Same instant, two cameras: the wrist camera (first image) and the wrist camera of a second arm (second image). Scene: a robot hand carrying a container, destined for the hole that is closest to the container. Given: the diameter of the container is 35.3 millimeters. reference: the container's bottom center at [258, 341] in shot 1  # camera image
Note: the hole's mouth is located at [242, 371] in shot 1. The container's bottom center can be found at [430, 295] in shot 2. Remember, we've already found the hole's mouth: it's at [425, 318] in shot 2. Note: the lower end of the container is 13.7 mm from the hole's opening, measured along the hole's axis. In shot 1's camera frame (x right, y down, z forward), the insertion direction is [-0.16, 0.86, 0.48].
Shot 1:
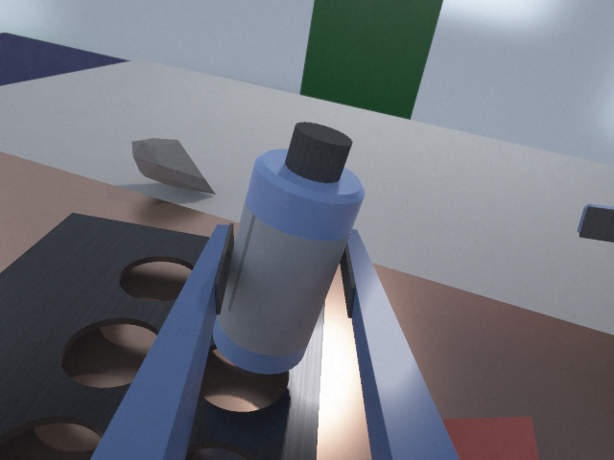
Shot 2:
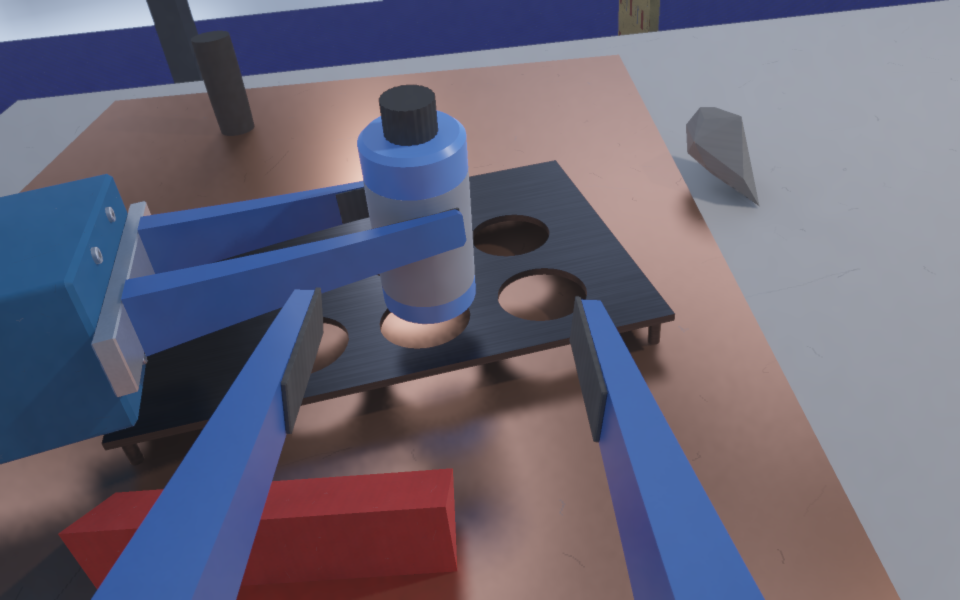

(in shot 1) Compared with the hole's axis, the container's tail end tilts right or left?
Right

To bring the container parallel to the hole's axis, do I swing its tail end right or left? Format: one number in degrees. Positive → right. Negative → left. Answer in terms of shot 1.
-6.8

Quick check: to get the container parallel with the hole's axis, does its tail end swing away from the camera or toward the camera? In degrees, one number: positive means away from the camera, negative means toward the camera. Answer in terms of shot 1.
-0.6

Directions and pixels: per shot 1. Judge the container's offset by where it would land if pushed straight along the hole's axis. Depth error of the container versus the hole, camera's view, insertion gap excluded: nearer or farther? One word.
farther

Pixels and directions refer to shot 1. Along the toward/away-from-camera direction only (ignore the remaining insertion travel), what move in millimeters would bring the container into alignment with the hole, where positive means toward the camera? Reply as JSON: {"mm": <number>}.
{"mm": 2.8}

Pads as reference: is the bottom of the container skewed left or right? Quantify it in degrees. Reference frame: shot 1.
Left, 13.2°

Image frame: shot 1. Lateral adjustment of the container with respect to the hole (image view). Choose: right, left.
Left

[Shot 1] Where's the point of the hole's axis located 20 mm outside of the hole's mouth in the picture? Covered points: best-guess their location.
[247, 332]

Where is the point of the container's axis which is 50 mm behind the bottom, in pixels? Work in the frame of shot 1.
[294, 229]

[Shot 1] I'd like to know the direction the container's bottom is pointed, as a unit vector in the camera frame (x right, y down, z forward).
[-0.28, 0.85, 0.45]

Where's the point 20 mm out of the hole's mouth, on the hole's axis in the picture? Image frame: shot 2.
[418, 278]

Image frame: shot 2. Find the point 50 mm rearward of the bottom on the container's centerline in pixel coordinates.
[417, 187]

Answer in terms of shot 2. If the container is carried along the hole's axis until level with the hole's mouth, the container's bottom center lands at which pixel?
[434, 323]

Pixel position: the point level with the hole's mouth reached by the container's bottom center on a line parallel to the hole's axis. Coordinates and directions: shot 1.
[254, 367]

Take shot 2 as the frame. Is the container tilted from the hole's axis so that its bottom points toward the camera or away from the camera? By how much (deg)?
Away, 6.6°

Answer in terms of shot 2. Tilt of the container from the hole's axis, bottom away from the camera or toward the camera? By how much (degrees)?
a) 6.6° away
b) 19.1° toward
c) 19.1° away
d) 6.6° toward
a

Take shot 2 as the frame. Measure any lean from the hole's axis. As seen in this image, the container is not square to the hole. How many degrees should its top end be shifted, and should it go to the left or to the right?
1.6 degrees, to the left

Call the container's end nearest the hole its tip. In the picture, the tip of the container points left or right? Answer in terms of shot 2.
left
